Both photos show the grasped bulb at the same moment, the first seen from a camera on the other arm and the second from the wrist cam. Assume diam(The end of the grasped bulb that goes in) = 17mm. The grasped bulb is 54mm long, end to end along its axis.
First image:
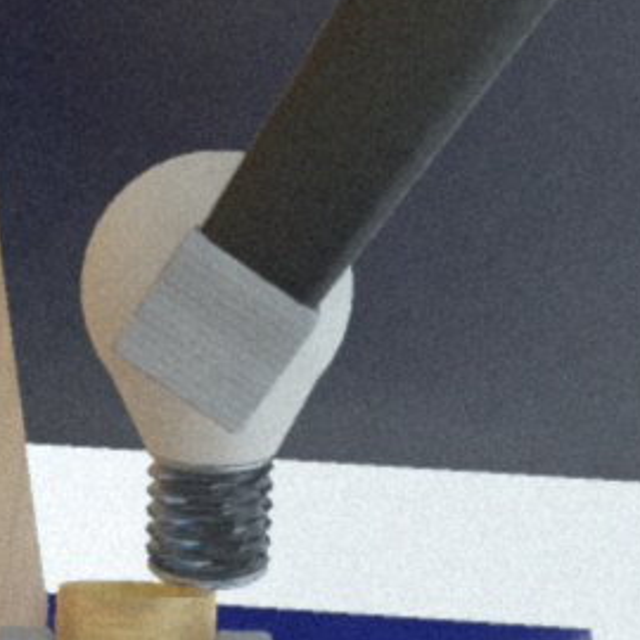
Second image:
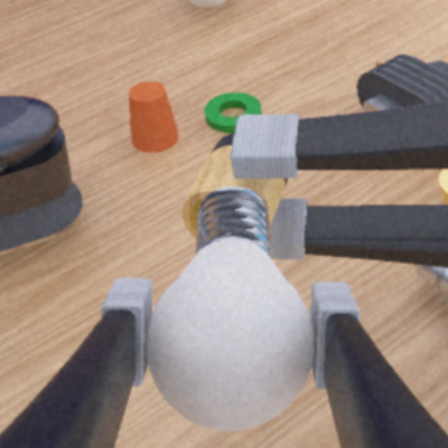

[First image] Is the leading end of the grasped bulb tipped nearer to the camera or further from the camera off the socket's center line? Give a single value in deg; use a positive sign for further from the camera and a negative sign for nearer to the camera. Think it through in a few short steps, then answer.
If it were straight, the grasped bulb would be seen about 85° from end-on
It's seen about 68° from end-on
Its rear end leans 85 - 68 = 17° nearer to the camera, so its leading end points further from the camera
=> 17

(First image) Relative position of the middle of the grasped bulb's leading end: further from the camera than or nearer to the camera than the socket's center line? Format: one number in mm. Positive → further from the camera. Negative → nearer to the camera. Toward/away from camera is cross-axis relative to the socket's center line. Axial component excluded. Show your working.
The first image: leading end at (207, 568), socket at (137, 587)
The second image: leading end at (233, 210), socket at (223, 224)
Let g be the gap along the axis, d the offset away from the first image's camera, and s the offset to the right in the first image
s ≈ 9.4 mm
In the first image it looks 3.1 mm out along the axis: 0.99 g + 0.1 d = 3.1
In the second image it looks 0.9 mm across the axis (right is positive): -0.92 d - 0.38 s = 0.9
Solving: g = 3.6 mm, d = -4.9 mm
=> -4.9

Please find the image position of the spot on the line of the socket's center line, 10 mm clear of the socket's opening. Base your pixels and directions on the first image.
(140, 515)

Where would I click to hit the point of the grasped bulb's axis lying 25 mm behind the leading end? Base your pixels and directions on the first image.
(212, 386)

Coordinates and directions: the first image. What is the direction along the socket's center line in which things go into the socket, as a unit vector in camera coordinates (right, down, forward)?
[-0.05, 1.00, 0.00]

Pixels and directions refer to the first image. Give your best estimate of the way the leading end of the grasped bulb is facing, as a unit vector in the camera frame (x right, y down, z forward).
[-0.01, 0.96, 0.29]

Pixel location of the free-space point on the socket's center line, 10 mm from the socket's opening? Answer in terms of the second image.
(209, 252)

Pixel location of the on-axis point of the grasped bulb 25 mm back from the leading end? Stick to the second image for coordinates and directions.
(231, 294)

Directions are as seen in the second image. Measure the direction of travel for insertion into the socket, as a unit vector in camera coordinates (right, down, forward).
[0.29, -0.65, 0.71]

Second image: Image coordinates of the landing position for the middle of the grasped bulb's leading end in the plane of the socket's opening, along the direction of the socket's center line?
(238, 200)

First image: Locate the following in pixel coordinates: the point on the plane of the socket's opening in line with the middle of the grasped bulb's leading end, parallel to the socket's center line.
(205, 595)
